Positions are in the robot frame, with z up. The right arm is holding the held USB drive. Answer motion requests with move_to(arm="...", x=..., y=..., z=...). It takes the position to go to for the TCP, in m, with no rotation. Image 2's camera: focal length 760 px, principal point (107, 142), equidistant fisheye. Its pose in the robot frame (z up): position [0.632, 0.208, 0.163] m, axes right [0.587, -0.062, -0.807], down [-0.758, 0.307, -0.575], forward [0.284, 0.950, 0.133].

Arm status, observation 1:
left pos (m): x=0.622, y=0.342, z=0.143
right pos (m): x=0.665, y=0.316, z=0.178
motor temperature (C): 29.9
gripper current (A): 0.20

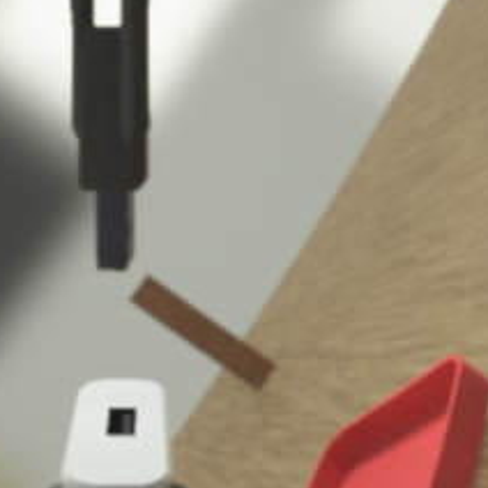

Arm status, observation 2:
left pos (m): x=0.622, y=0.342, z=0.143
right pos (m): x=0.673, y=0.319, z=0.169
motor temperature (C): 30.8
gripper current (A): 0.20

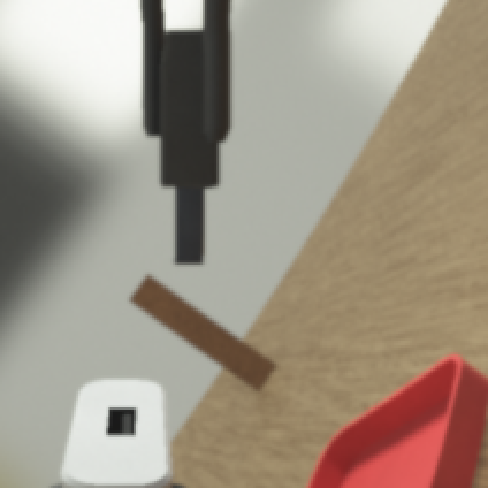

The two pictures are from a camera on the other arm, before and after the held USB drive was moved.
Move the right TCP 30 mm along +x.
move_to(arm="right", x=0.703, y=0.319, z=0.169)
